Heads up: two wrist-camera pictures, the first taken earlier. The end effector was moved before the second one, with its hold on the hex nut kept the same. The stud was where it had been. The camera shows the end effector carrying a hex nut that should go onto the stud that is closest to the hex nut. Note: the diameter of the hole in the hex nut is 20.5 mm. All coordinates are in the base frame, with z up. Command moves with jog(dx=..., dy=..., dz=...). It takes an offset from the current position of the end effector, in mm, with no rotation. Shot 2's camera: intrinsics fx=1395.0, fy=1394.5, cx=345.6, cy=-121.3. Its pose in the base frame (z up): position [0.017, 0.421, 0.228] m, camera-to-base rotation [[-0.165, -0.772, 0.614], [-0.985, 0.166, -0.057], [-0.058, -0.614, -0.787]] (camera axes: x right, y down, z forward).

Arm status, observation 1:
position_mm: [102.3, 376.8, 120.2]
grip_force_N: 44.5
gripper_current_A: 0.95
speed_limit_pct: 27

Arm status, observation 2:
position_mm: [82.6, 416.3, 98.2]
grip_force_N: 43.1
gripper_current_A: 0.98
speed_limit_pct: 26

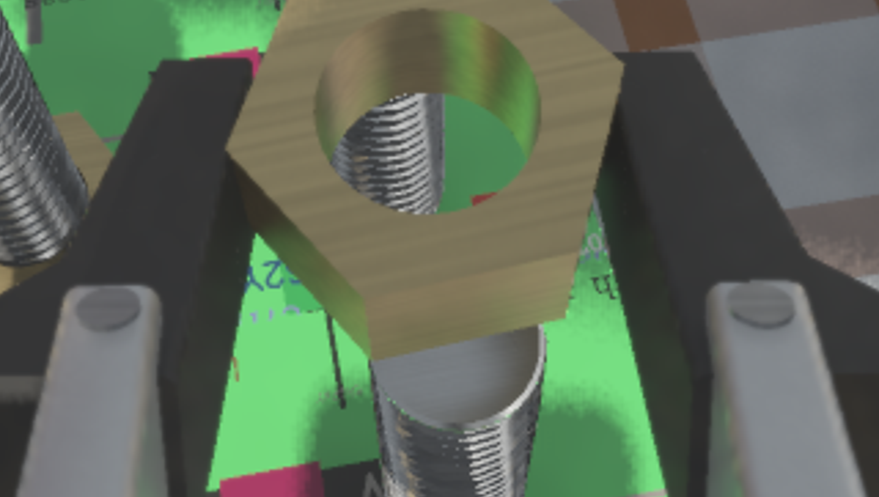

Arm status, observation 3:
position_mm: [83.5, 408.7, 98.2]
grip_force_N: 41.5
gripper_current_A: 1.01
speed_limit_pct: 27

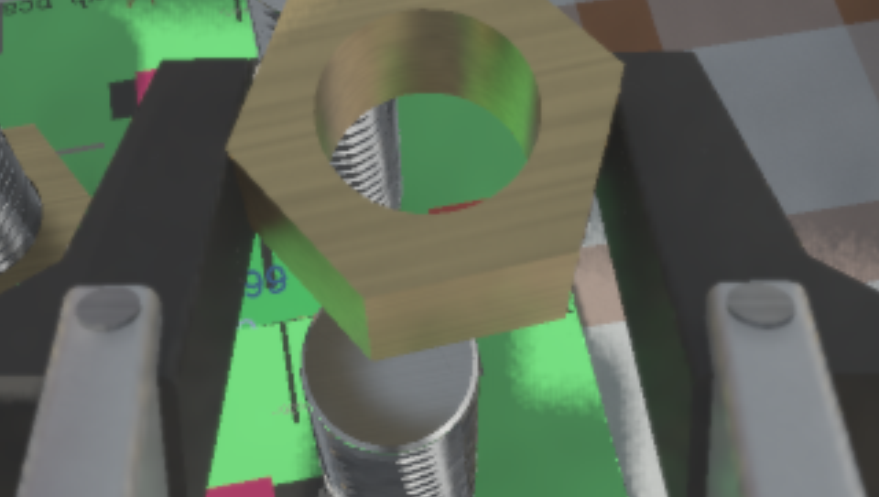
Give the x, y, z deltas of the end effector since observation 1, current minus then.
[-18.8, 31.9, -22.0]
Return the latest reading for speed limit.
27%
